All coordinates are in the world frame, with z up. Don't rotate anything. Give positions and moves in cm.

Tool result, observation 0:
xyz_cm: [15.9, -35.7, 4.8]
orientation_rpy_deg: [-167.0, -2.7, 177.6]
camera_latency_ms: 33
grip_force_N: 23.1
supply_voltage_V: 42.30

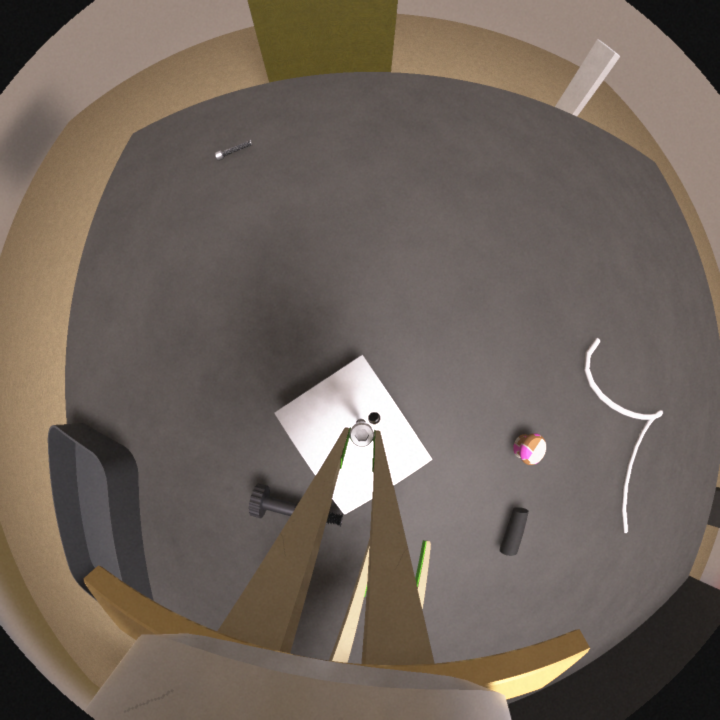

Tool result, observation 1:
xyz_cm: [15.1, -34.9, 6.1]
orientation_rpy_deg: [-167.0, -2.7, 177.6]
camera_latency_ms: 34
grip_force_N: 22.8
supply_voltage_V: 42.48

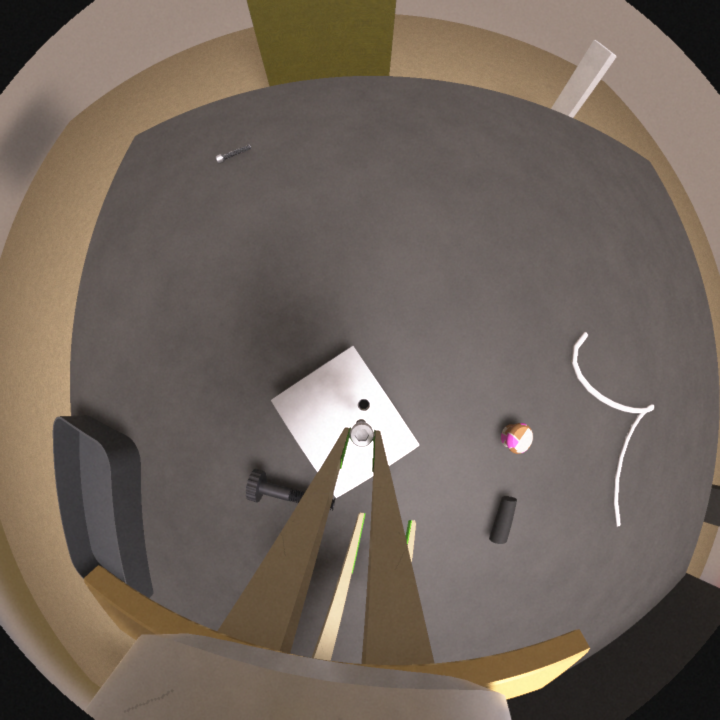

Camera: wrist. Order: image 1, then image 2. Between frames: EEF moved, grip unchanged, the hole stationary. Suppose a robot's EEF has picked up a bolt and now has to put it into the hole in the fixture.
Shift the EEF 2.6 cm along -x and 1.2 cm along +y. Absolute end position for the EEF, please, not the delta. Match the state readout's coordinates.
[12.5, -33.7, 6.1]
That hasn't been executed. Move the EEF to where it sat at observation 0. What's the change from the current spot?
[0.8, -0.8, -1.3]
